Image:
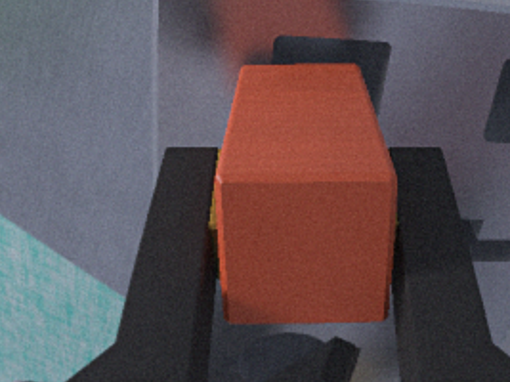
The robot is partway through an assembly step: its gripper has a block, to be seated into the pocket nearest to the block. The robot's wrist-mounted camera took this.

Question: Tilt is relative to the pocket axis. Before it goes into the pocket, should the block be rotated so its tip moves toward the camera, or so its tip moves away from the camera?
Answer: It should be rotated so its tip moves toward the camera.

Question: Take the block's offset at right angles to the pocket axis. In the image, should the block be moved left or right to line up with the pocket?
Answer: Right

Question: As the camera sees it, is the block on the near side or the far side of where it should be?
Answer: the far side

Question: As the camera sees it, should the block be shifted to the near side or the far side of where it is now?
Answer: the near side

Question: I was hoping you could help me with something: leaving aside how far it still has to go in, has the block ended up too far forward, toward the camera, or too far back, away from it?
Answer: back

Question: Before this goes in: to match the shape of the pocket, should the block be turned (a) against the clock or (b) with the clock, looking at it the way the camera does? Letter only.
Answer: b

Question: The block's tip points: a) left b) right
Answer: b
